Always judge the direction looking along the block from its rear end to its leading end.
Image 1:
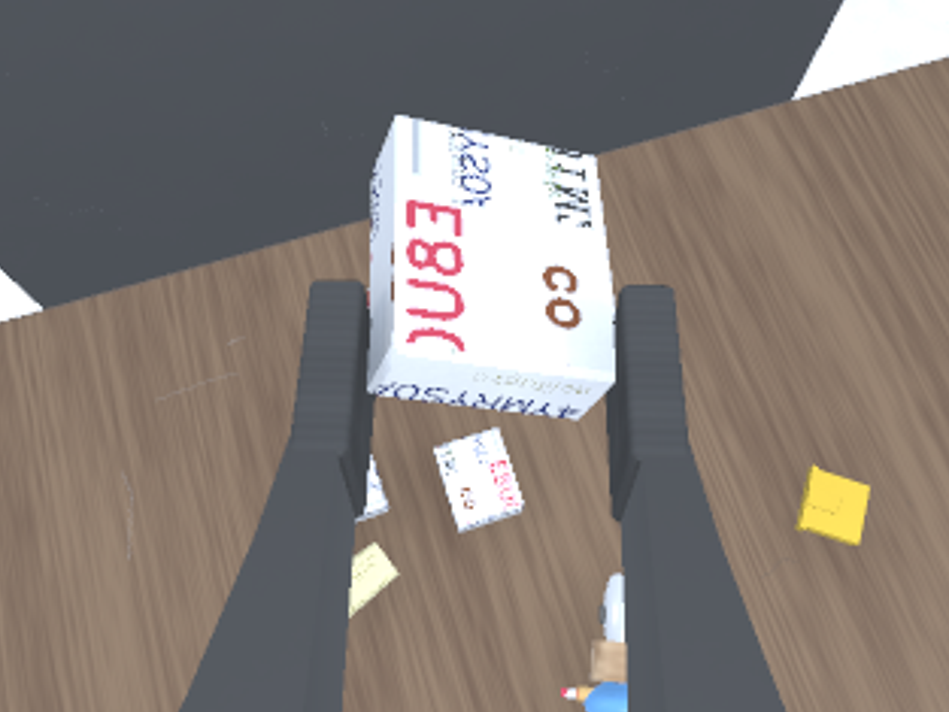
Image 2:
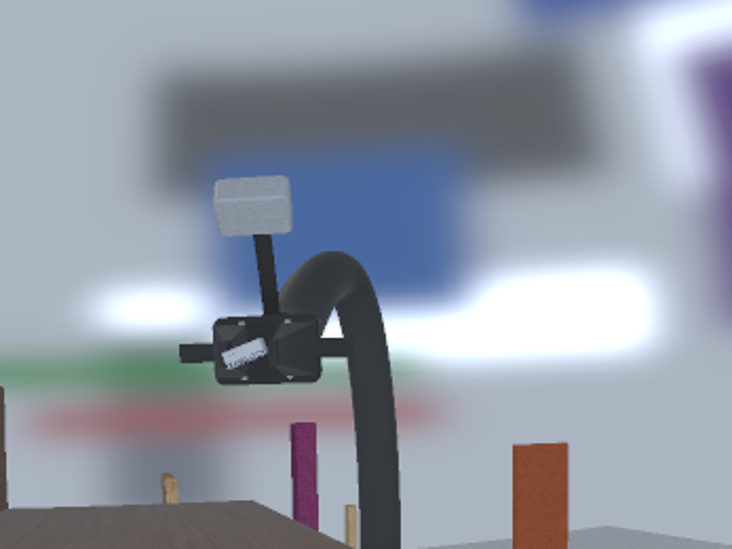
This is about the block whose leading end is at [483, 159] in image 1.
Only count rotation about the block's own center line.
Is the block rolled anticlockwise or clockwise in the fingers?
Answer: Clockwise
